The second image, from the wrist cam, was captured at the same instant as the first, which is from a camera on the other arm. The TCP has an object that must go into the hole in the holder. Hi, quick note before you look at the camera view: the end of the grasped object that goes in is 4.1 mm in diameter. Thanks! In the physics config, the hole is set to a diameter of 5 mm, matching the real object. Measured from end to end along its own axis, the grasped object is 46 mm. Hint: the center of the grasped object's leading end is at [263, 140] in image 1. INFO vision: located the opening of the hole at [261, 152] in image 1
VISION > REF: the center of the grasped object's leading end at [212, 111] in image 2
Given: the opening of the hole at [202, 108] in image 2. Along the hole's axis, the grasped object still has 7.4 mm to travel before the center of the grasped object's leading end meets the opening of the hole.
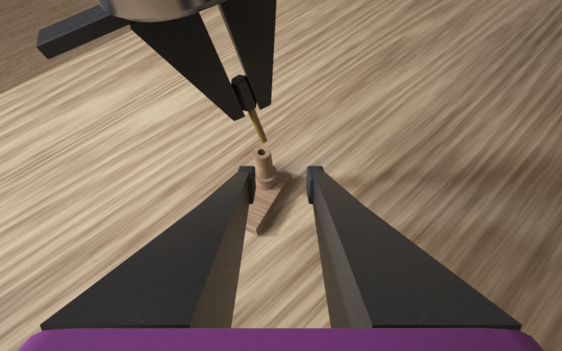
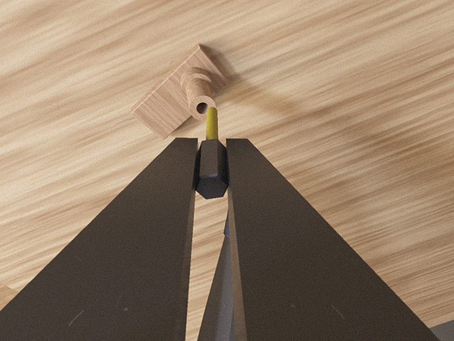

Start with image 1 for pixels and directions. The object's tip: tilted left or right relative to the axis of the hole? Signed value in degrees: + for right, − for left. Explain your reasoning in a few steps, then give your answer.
Tip at [263, 140]
30 mm back along its center line: [248, 103]
If it were straight, that would be at [256, 101]
The difference has a component of 8.6 px left
At about 1.93 px/mm, that's 8.6 / 1.93 = 4.5 mm
Its tail end leans asin(4.5 / 30) = 9° that way, so its tip points right
Answer: 9
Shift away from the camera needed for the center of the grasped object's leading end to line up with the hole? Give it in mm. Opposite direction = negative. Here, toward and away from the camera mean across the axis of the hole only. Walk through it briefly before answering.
Image 1: tip at [263, 140], hole at [261, 152]
Image 2: tip at [212, 111], hole at [202, 108]
Let g be the gap along the axis, d the offset away from image 1's camera, and s the offset to the right in image 1
s ≈ 2.4 mm
In image 1 it looks 6.5 mm out along the axis: 0.65 g + 0.76 d - 0.01 s = 6.5
In image 2 it looks 2.2 mm out along the axis: 0.42 g - 0.82 d + 0.38 s = 2.2
Solving: g = 7.4 mm, d = 2.2 mm
Answer: -2.2
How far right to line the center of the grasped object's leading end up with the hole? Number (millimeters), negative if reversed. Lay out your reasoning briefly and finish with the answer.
Tip at [263, 140], hole at [261, 152]
Gap along the axis ≈ 7.4 mm
Pushed straight in, it lands at [265, 148]
Its miss has a component of 4.0 px right
Scale that way ≈ 1.65 px/mm
Offset = 4.0 / 1.65 = 2.4 mm
Answer: -2.4
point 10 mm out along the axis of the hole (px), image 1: [259, 140]
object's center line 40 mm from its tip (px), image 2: [211, 174]
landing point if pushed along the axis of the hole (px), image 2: [209, 104]
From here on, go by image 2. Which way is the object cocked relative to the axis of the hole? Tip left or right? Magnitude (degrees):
right, 8°
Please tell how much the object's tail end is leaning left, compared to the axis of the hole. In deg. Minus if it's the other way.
8
